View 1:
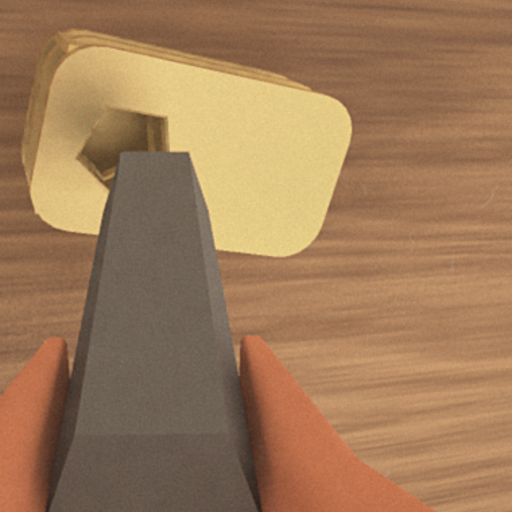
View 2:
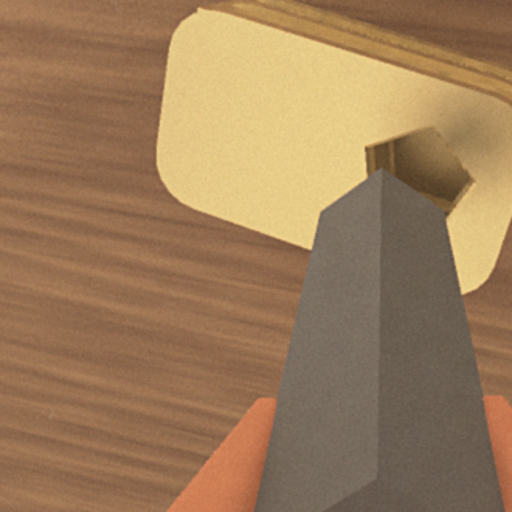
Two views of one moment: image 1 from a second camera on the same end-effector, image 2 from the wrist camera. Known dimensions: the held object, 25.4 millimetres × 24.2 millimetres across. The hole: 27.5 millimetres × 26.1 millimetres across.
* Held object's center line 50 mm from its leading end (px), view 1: (154, 305)
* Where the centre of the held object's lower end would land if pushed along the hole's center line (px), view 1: (126, 153)
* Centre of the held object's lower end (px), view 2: (382, 229)
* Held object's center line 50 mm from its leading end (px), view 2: (381, 355)
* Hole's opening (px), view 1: (127, 152)
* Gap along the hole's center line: 33.0 mm
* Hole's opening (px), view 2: (415, 182)
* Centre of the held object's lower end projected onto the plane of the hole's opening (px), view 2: (417, 180)
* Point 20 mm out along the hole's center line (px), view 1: (144, 175)
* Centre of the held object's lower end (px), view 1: (155, 194)
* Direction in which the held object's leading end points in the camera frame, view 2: [-0.01, -0.35, 0.94]
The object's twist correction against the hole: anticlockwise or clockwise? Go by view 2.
The twist correction is clockwise.
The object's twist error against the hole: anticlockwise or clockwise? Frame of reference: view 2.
The twist error is anticlockwise.
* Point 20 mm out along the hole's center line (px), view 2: (395, 209)
